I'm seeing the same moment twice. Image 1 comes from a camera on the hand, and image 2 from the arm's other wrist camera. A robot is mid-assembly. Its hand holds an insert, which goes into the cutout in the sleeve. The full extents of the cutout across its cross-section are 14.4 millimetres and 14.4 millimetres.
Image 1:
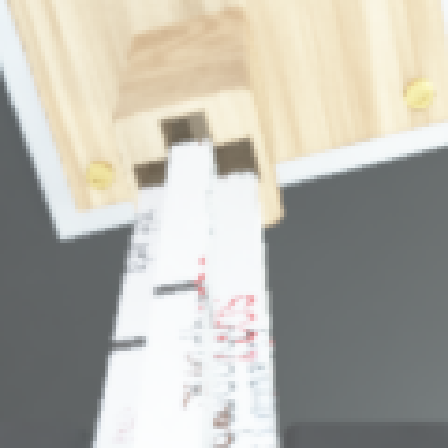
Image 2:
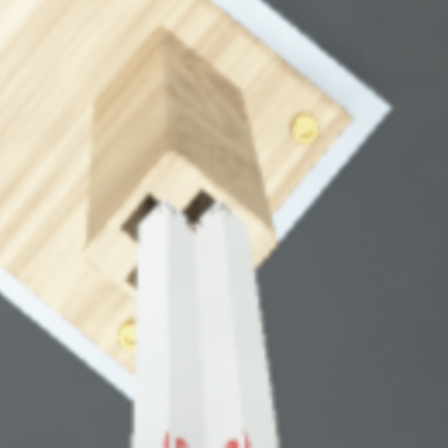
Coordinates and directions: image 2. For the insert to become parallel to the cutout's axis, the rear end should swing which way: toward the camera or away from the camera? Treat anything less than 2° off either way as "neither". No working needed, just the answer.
neither
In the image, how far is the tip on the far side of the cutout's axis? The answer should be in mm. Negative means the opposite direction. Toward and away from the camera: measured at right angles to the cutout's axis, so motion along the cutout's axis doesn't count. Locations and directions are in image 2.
-1
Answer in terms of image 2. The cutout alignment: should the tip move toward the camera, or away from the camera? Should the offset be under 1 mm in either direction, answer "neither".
away
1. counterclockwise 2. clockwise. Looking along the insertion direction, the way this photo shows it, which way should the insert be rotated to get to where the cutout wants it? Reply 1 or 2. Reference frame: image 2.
1
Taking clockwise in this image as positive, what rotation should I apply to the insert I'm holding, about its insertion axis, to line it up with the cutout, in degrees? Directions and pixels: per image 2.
-5°
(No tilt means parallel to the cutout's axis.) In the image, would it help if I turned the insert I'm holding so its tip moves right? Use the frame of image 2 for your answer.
No
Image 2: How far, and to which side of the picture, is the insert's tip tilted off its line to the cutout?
2° to the right
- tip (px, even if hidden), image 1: (200, 196)
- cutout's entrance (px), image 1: (197, 173)
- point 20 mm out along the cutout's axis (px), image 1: (194, 238)
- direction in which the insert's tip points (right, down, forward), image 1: [0.00, -0.49, 0.87]
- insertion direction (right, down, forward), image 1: [0.00, -0.52, 0.85]
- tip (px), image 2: (193, 248)
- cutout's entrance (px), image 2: (180, 248)
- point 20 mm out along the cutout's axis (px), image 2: (190, 357)
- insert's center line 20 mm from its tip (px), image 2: (199, 363)
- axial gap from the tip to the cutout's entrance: 2 mm
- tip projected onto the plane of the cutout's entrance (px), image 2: (192, 236)
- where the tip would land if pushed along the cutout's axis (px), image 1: (200, 189)
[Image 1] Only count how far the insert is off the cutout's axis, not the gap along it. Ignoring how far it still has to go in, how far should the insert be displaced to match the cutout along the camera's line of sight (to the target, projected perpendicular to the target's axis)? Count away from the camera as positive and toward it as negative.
-2 mm
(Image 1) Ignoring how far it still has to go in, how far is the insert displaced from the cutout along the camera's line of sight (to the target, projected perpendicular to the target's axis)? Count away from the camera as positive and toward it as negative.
+2 mm
